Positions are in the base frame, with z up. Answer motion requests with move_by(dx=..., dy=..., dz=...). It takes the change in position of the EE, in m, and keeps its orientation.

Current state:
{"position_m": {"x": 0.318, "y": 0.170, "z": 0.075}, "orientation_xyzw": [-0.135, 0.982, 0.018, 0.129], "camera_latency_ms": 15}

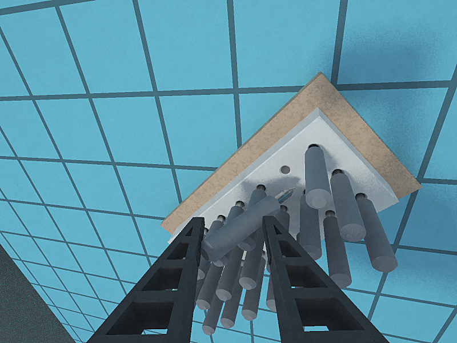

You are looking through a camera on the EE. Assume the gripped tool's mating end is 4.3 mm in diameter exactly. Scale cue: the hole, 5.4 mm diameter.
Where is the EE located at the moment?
{"x": 0.318, "y": 0.170, "z": 0.075}
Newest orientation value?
[-0.135, 0.982, 0.018, 0.129]
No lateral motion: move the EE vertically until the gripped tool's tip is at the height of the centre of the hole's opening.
move_by(dx=0.000, dy=0.000, dz=-0.015)
